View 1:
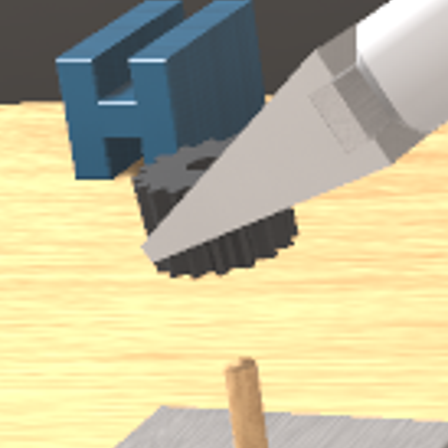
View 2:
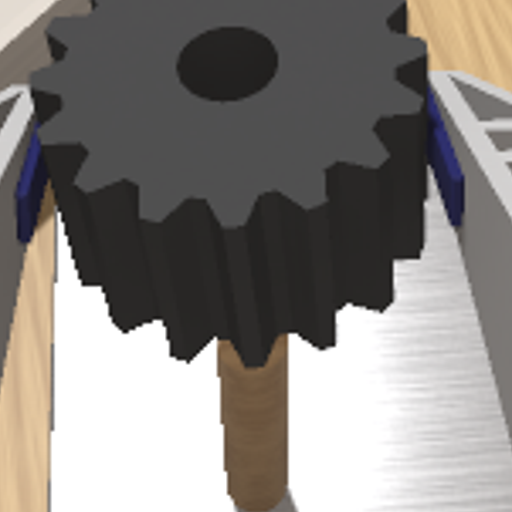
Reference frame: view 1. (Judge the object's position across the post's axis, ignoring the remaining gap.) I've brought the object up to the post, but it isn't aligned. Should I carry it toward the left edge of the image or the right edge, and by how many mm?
The left edge, 0.7 mm
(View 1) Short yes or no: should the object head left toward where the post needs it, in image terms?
Yes
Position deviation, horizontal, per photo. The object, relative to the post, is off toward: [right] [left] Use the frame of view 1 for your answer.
Right
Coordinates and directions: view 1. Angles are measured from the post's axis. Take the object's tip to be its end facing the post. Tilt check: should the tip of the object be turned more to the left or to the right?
left
